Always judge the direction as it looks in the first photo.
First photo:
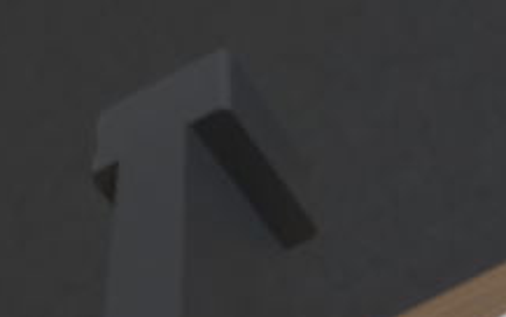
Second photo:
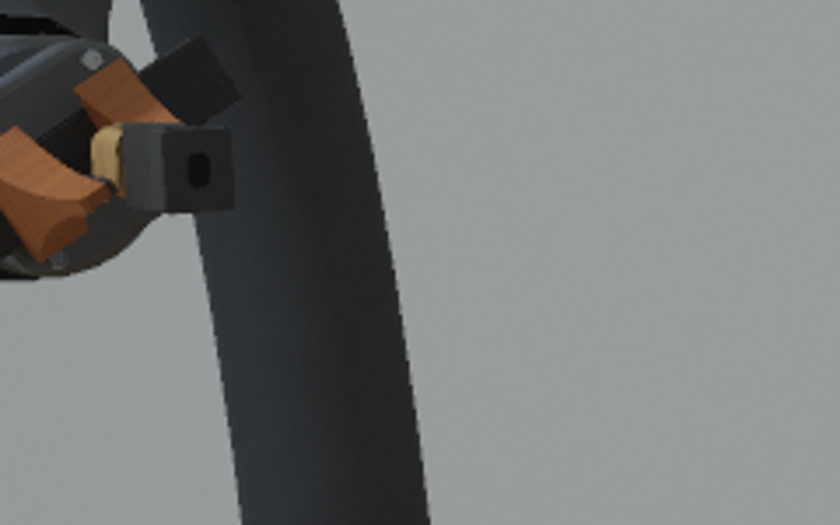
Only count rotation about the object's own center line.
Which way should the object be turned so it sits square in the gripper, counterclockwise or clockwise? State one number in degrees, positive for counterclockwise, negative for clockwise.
-30.1
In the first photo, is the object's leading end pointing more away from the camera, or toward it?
away
